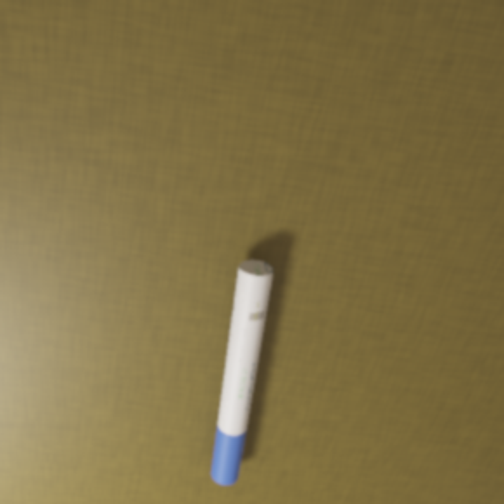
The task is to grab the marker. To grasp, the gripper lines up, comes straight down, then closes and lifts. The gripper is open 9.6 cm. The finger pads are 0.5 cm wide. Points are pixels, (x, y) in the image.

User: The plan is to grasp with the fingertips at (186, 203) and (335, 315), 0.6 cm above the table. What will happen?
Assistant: It slips out as the fingers close.
